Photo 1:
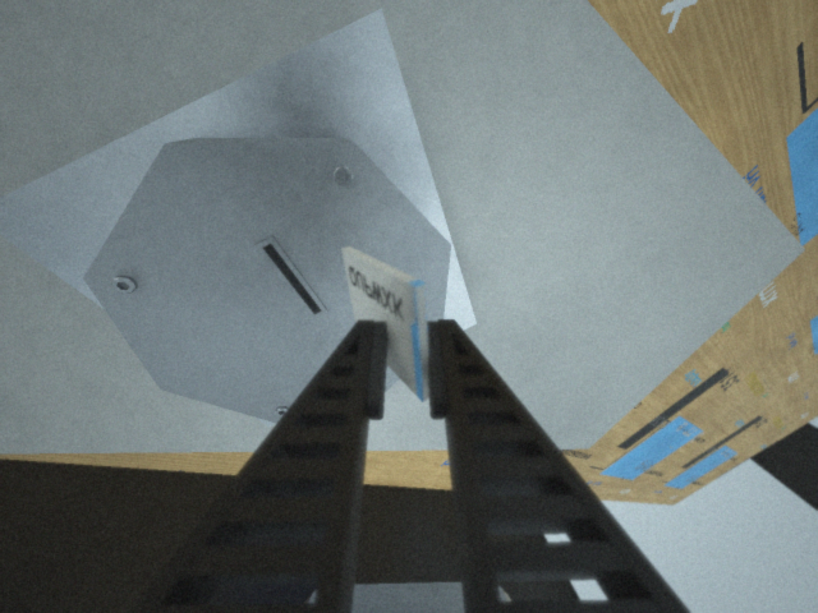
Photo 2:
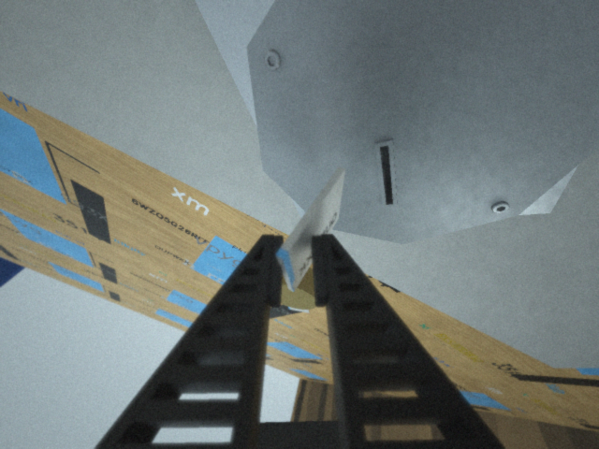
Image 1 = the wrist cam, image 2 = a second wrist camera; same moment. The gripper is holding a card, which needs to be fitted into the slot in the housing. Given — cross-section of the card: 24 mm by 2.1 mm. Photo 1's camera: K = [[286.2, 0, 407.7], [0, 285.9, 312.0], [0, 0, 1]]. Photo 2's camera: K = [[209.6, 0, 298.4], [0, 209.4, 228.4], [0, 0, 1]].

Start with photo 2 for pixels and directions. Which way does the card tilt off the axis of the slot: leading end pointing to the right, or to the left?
Right
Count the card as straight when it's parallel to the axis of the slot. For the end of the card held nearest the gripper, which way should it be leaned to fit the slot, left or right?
right
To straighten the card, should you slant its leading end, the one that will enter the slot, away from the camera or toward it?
away
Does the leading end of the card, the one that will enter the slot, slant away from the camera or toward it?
toward
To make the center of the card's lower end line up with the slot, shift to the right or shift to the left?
Right
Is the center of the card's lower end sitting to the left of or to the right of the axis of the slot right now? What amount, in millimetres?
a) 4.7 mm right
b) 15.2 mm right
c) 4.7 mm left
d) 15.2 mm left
d
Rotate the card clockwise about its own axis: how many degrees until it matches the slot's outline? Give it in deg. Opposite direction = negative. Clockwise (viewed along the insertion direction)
-20
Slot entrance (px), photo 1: (294, 282)
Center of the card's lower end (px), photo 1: (353, 292)
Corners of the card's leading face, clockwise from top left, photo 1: (341, 248), (349, 246), (364, 331), (357, 333)
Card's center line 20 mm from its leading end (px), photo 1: (390, 322)
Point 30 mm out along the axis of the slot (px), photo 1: (288, 351)
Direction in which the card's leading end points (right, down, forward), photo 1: [-0.53, -0.36, 0.77]
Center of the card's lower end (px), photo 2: (338, 195)
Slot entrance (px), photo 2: (387, 178)
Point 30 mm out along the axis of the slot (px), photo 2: (388, 245)
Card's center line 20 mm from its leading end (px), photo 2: (308, 242)
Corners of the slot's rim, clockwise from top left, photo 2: (379, 147), (388, 145), (393, 204), (386, 204)
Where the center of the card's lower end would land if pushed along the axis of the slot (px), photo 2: (343, 174)
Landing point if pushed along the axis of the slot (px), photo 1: (348, 272)
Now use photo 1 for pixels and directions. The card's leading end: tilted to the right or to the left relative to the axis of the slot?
Left
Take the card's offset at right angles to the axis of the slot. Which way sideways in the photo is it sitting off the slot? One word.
right
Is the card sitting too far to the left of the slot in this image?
No
